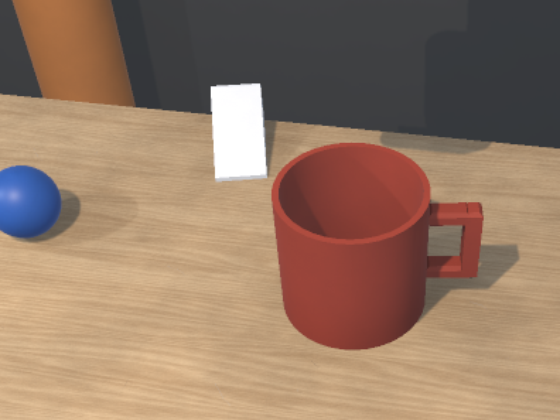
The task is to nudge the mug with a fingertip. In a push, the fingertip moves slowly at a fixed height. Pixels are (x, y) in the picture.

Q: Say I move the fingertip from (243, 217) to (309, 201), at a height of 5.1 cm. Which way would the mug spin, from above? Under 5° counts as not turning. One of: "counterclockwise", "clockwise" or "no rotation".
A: clockwise
